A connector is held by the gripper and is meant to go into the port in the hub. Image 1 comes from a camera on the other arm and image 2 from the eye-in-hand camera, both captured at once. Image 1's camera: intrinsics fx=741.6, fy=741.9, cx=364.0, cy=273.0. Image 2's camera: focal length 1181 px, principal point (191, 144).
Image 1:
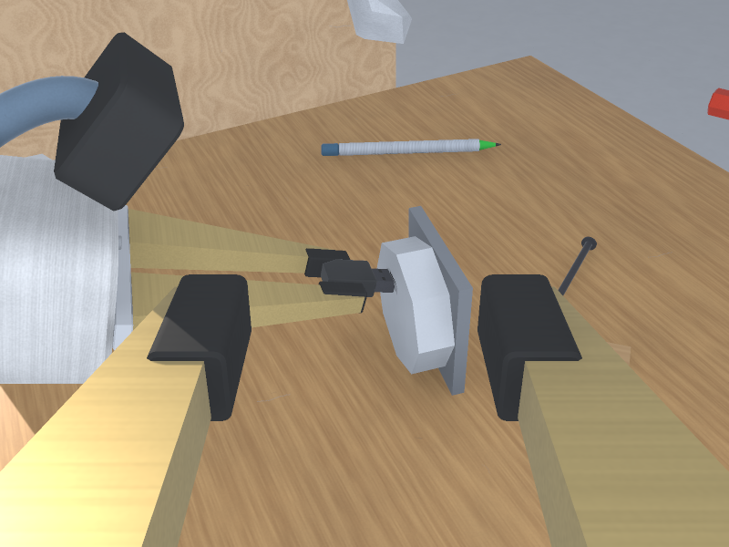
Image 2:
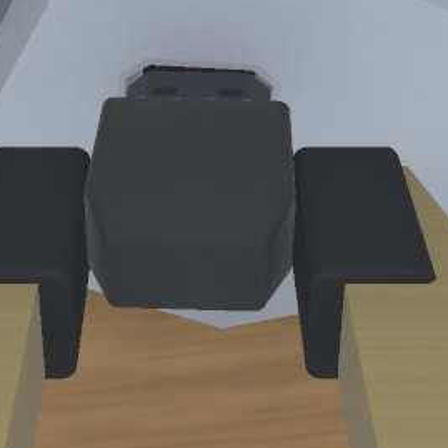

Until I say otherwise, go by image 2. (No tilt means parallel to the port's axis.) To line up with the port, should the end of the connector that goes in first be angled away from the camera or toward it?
toward

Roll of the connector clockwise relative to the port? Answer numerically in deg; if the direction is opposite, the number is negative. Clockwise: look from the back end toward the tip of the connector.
-4.3

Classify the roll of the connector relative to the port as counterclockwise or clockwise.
Counterclockwise

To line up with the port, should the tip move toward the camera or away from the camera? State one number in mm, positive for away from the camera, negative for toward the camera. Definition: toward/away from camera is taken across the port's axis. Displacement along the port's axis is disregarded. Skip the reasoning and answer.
0.2

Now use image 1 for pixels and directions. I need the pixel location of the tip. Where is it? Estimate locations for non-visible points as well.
(390, 279)

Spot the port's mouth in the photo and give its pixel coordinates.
(392, 279)

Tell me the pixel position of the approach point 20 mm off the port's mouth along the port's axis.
(347, 288)

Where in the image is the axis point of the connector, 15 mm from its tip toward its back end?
(357, 278)

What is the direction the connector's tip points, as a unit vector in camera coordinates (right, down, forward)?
[0.95, 0.03, 0.30]

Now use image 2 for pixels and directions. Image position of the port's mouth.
(199, 86)

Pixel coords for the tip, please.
(199, 90)

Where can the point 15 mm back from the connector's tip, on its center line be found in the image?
(193, 173)

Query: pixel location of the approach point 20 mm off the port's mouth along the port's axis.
(200, 242)

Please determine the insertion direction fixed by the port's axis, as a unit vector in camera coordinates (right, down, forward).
[0.00, -0.72, 0.69]

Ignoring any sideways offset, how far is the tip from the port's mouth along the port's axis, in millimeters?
0.8 mm

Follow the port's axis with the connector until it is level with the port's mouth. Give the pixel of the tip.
(199, 84)

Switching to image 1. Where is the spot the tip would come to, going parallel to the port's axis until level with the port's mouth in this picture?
(392, 279)
